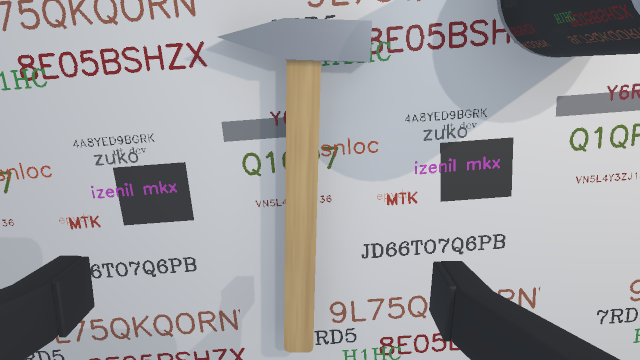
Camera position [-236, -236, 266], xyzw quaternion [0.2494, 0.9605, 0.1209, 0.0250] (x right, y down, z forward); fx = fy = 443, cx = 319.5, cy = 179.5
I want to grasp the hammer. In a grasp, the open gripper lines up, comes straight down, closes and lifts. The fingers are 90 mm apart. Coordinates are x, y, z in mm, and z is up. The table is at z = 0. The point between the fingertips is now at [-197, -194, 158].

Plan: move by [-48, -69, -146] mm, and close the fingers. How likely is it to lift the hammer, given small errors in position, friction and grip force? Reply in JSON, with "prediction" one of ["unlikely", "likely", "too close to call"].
{"prediction": "unlikely"}

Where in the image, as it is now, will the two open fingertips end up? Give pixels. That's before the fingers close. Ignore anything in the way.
[220, 14] and [386, 17]

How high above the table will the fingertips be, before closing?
13 mm

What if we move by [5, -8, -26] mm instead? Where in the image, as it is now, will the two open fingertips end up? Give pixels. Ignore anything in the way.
[103, 229] and [384, 233]

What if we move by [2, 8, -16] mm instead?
[127, 279] and [421, 283]

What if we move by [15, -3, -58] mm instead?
[127, 224] and [355, 227]

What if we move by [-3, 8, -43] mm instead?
[170, 239] and [417, 243]
